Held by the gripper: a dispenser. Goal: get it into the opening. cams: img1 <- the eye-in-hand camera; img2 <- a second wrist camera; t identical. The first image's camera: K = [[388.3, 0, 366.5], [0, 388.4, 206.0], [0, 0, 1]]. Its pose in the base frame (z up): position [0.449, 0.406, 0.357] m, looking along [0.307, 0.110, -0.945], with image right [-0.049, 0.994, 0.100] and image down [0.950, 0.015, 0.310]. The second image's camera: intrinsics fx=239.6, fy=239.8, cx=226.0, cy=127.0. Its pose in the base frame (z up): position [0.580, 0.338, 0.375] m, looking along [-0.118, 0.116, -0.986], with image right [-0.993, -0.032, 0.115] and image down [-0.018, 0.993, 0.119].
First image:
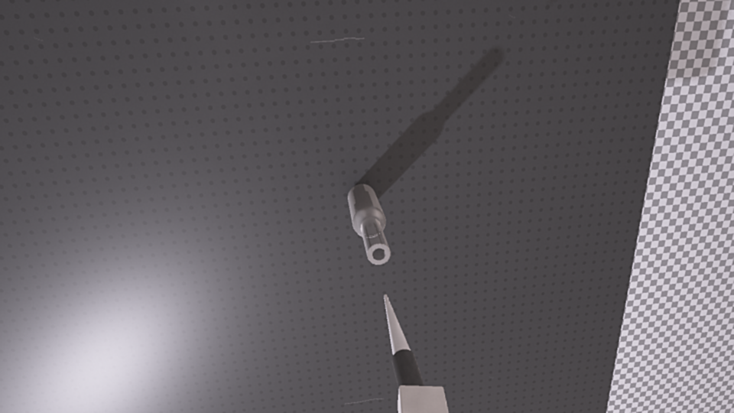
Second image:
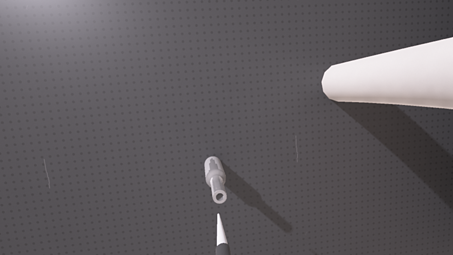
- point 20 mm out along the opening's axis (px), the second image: [221, 205]
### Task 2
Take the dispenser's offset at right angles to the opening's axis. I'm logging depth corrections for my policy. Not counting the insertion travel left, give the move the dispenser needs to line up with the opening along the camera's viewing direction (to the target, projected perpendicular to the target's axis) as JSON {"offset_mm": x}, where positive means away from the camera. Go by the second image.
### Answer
{"offset_mm": 3}
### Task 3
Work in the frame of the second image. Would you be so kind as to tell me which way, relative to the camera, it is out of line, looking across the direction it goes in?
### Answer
Toward the camera
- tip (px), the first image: [385, 295]
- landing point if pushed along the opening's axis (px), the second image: [215, 195]
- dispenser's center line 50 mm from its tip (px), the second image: [222, 249]
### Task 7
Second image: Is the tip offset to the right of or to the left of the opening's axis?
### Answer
left
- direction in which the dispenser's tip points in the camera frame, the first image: [-0.11, -0.33, 0.94]
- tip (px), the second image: [218, 214]
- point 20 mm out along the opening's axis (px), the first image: [383, 268]
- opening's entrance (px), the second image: [219, 197]
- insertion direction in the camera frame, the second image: [-0.11, -0.12, 0.99]
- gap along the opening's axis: 43 mm
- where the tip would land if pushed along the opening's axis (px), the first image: [375, 261]
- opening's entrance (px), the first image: [378, 254]
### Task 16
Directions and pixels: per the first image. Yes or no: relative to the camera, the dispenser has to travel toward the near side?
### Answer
Yes
